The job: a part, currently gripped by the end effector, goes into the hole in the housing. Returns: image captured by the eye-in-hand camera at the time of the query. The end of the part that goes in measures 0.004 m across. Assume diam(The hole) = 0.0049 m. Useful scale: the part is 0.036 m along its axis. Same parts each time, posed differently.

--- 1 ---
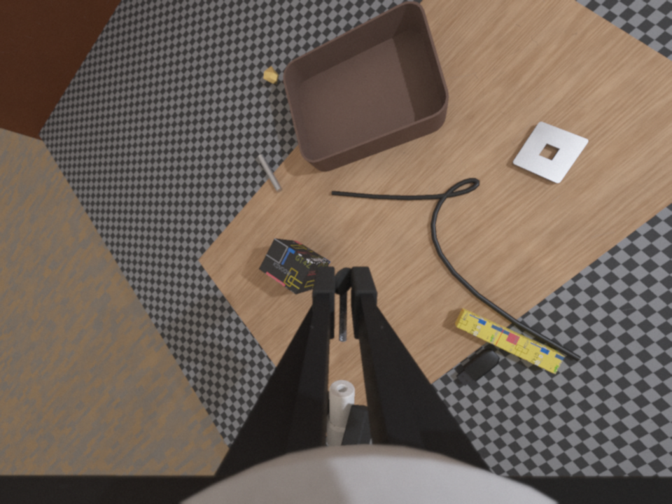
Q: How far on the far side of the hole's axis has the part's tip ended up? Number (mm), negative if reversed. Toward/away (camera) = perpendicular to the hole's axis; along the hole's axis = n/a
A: -1.3
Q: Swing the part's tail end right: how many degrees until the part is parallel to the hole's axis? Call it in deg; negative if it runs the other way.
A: 0
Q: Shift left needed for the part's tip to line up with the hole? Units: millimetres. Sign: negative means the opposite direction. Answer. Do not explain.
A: +0.1

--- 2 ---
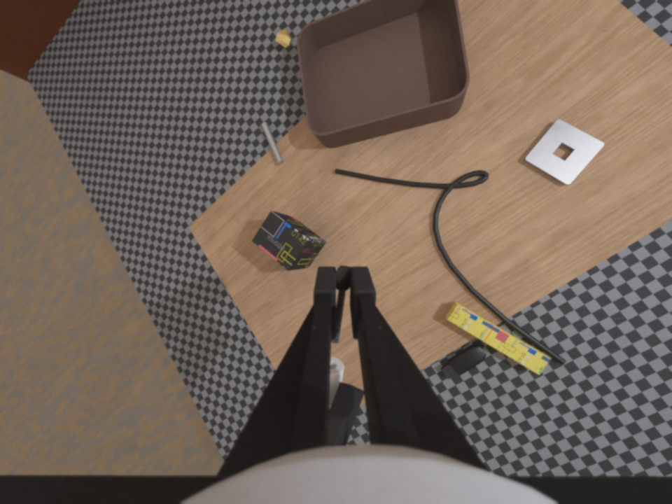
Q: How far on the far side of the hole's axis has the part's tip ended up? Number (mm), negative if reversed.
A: -3.0
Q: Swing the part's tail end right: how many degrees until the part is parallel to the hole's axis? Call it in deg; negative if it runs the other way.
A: -1
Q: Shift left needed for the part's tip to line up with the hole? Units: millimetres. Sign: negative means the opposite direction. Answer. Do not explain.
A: +0.3

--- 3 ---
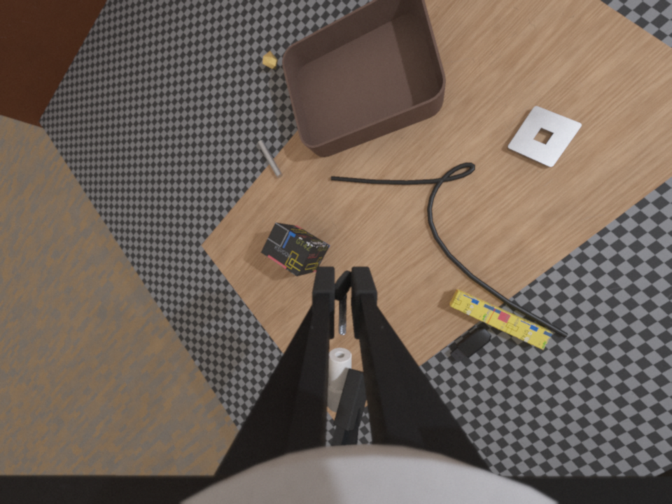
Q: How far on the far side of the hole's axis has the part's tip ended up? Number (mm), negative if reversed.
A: -8.2
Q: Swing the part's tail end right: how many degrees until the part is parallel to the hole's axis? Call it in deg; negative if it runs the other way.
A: 0
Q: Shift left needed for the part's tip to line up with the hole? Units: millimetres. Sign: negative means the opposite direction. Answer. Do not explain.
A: +1.1

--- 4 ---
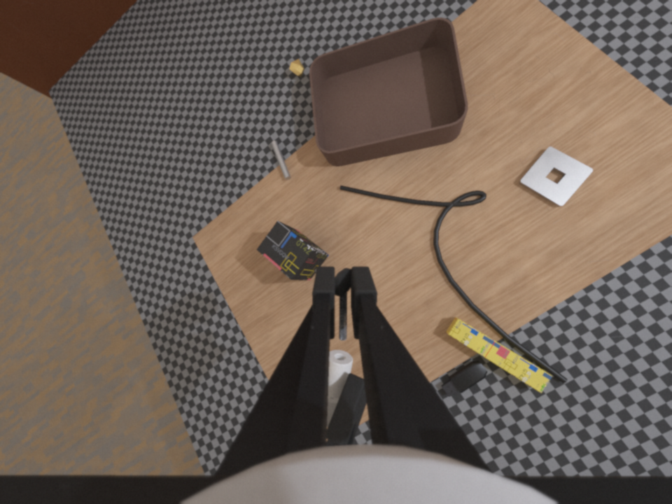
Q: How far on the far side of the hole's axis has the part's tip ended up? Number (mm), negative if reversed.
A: +2.0
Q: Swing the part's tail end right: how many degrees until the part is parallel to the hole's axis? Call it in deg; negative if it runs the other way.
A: +8

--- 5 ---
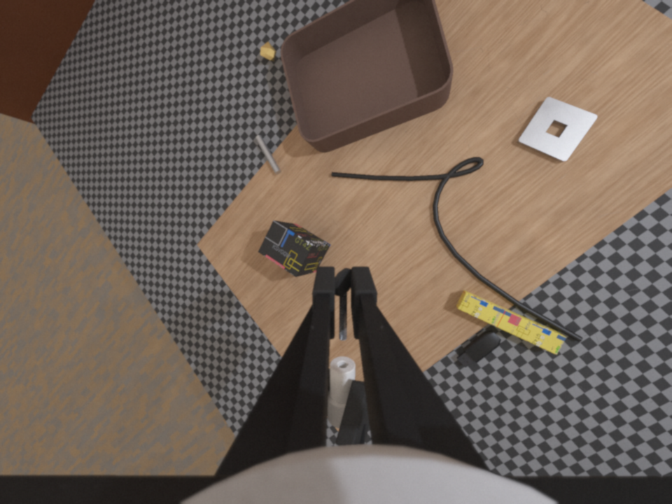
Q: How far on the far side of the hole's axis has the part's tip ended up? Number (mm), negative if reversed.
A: 0.0
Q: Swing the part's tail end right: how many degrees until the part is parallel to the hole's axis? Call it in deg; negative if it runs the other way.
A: 0
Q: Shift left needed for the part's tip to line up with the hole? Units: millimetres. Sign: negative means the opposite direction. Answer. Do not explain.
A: 0.0

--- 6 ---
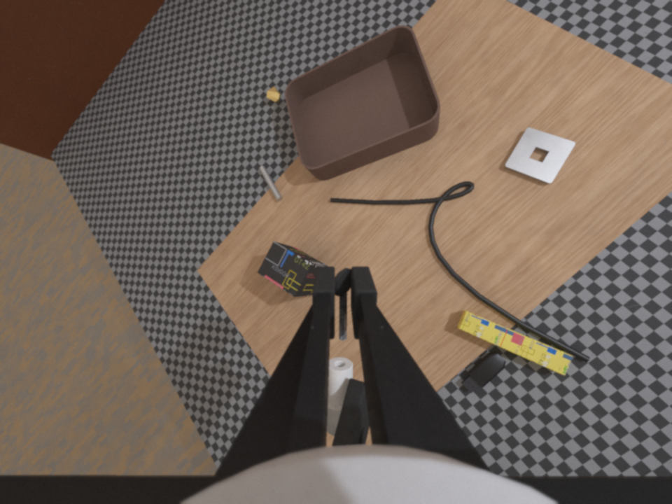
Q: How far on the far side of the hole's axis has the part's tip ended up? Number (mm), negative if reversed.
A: +1.4
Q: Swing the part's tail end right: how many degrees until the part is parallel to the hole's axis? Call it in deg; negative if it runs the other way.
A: 0
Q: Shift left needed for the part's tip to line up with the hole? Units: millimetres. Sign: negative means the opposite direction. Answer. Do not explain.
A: +1.5
